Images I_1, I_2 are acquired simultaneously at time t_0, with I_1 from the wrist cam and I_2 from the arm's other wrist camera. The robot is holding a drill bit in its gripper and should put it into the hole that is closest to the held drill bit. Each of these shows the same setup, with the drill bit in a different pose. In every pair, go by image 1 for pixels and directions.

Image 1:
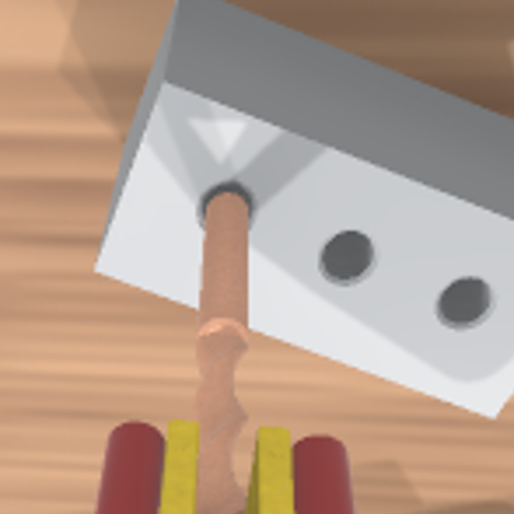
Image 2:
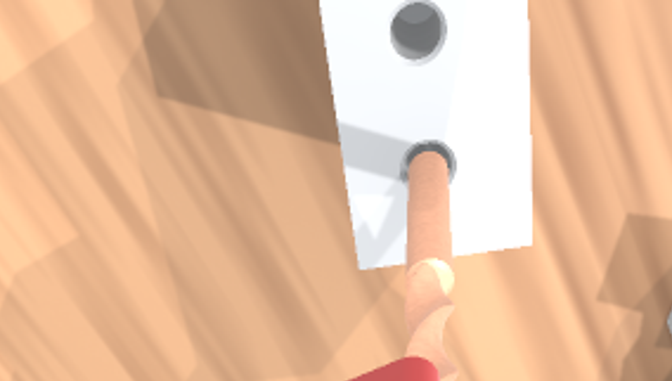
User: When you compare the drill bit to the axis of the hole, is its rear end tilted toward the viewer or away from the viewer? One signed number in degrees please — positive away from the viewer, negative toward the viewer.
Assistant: 0
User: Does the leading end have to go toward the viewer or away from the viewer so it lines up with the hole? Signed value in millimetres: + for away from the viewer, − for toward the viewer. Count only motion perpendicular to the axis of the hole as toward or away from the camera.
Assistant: 0
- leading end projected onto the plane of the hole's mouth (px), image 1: (226, 210)
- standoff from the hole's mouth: 0 mm

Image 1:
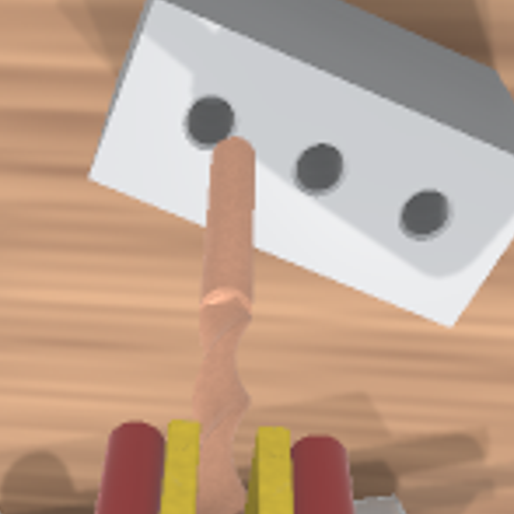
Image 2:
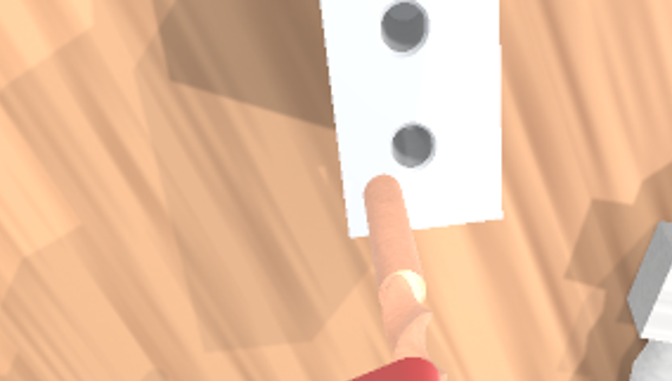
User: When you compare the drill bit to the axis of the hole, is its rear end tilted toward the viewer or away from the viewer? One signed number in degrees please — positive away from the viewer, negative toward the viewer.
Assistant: 6
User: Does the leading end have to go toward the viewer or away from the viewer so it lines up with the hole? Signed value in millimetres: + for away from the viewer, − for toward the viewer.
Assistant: 2
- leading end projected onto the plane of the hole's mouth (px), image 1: (234, 100)
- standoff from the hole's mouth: 18 mm

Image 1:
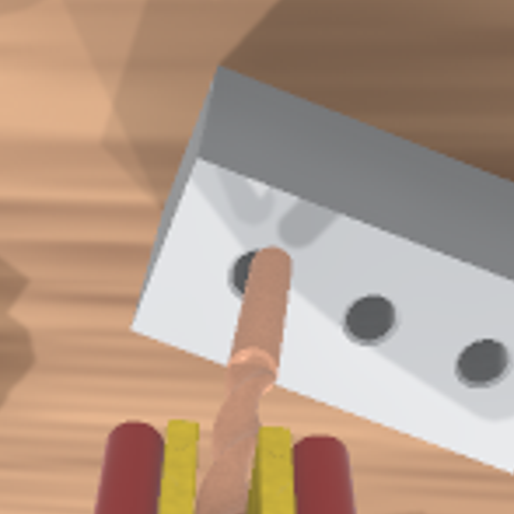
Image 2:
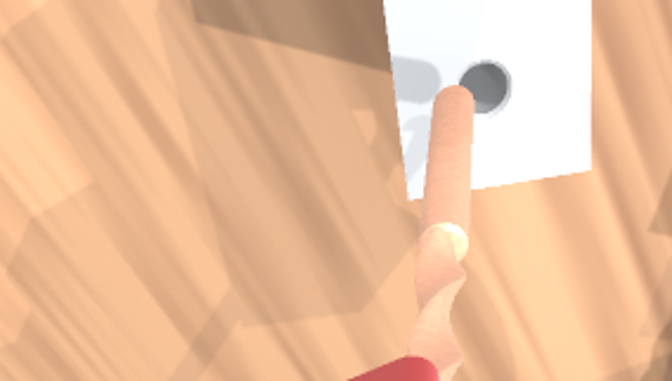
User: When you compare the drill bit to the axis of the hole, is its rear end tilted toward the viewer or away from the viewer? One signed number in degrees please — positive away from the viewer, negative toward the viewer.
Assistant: -3
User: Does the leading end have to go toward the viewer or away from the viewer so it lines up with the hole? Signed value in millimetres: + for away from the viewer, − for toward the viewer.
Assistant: 3
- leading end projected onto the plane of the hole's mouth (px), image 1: (272, 252)
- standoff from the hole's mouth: 4 mm

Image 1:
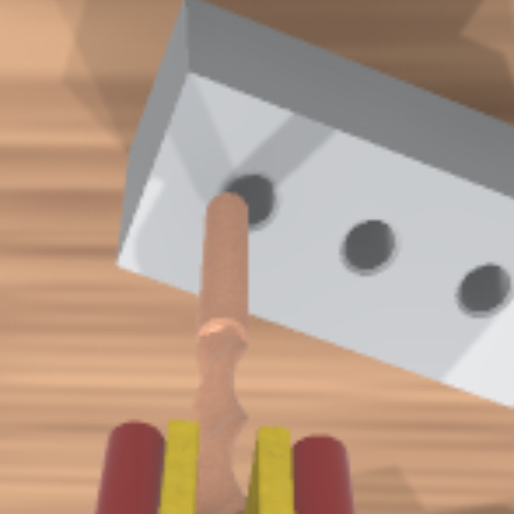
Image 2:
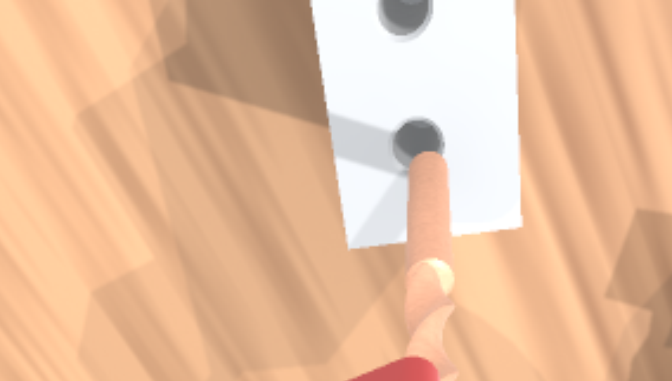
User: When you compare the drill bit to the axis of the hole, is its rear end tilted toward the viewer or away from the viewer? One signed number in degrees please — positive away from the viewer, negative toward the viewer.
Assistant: 2
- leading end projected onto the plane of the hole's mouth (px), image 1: (226, 206)
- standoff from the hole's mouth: 2 mm
